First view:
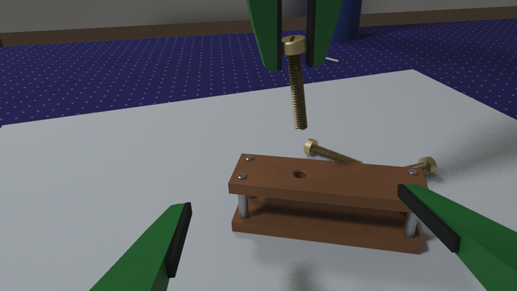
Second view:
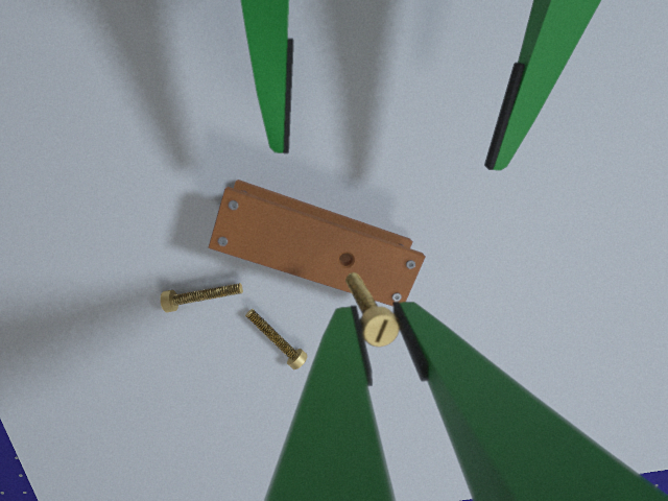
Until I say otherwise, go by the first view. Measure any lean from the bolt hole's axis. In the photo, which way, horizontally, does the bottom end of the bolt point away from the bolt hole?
Right

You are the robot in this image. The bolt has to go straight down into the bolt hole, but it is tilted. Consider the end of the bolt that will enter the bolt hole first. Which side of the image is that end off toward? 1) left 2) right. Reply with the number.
2

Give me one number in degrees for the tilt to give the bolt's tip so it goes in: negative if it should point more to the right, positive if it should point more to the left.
+7°

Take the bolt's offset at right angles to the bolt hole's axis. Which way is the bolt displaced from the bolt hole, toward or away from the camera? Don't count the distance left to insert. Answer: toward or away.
toward
